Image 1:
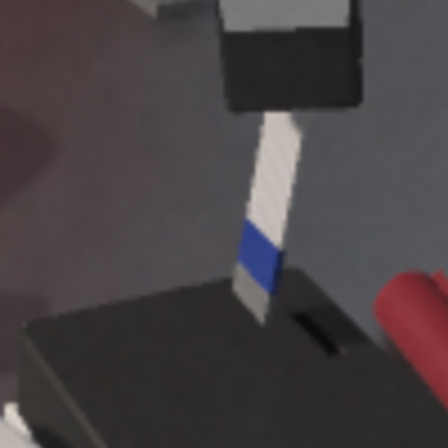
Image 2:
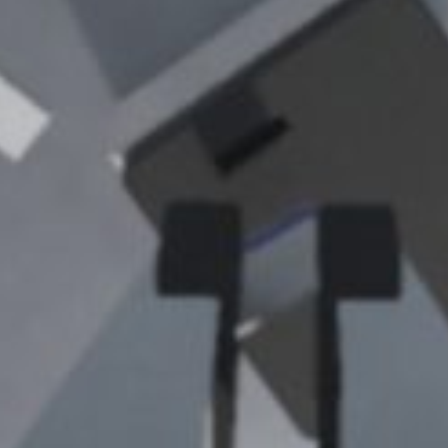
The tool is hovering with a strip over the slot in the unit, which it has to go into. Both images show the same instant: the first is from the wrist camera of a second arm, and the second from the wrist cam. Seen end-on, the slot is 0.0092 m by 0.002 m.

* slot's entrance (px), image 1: (317,332)
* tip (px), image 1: (251,306)
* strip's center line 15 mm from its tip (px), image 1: (272,194)
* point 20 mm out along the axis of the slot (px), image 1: (344,191)
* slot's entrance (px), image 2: (252,143)
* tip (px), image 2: (279,224)
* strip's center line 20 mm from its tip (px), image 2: (279,255)
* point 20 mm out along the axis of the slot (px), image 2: (263,171)
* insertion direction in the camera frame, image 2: [-0.07, -0.17, 0.98]
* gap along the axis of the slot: 4 mm
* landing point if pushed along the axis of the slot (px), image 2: (277,217)
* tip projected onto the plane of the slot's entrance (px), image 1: (247,335)

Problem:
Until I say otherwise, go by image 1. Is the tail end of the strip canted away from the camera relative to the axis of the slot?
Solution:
yes

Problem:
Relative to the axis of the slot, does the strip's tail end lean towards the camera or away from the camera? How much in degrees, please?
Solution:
4° away

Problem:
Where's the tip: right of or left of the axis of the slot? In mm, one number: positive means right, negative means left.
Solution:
-8

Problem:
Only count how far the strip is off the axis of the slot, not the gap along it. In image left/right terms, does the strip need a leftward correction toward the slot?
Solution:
No

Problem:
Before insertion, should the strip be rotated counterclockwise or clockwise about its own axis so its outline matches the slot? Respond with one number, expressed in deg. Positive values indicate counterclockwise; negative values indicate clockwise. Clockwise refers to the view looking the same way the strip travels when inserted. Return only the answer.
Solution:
4

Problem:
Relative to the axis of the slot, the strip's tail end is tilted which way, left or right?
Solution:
right

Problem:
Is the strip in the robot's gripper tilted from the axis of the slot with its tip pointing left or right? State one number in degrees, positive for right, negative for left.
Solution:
-2

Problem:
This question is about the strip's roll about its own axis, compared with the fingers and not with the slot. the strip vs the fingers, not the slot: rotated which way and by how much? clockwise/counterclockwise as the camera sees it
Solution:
counterclockwise, 31°

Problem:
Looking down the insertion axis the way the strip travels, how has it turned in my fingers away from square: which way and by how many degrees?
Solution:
Counterclockwise, 31 degrees

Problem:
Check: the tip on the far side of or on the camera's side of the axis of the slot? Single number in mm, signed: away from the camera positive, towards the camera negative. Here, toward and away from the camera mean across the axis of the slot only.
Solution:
-3

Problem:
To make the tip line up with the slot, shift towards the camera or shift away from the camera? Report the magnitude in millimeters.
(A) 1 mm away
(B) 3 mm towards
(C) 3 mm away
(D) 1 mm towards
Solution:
C
